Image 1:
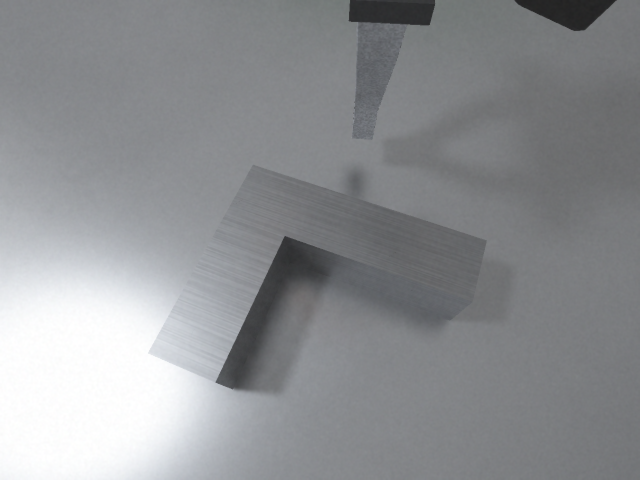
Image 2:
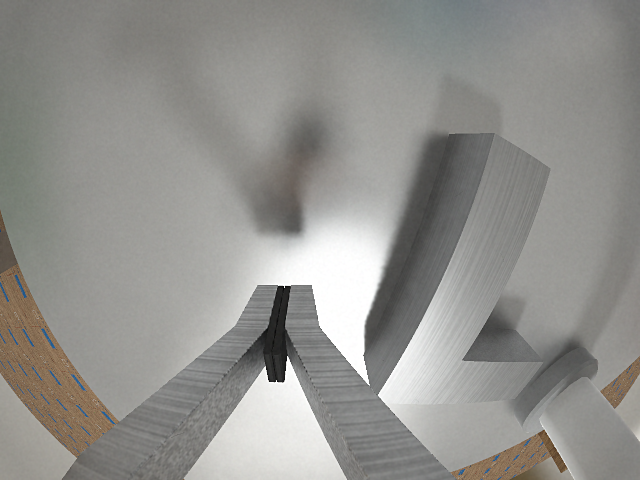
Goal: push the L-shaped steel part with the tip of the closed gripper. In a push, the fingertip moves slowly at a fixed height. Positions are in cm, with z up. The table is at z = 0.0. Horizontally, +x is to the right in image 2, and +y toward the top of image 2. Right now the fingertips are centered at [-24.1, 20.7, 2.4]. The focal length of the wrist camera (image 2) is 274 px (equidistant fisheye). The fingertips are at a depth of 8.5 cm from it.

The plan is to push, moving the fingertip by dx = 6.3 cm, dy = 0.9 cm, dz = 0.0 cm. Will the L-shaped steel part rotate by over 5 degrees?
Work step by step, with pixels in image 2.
The push goes from [285, 298] to [472, 267].
In image 2, it goes mostly right.
The center of mass is at [463, 318]. Projected to the push's height, it's at [473, 331].
The push's line passes above the center of mass.
Pushing right, above the center of mass, turns it clockwise.
Answer: Yes.
